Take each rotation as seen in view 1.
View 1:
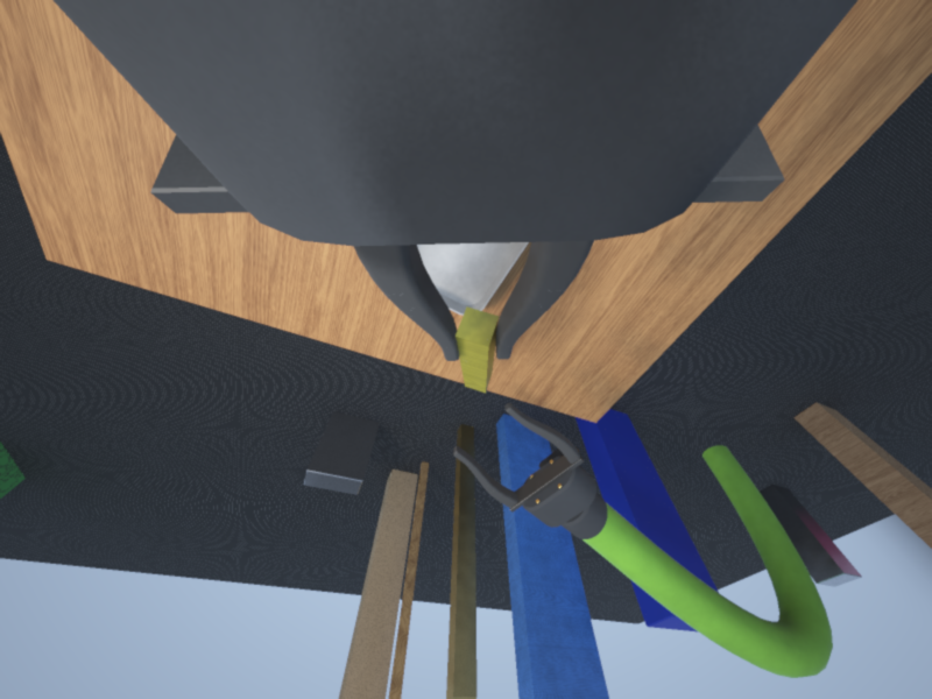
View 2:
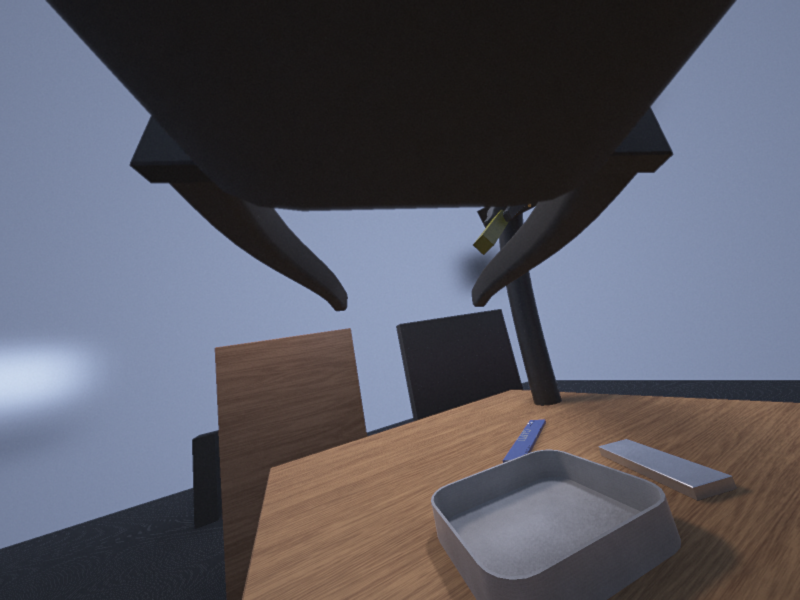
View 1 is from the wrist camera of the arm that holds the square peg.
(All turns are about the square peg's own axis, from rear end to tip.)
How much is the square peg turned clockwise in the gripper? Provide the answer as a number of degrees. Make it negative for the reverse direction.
20

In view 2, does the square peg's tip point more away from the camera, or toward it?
toward
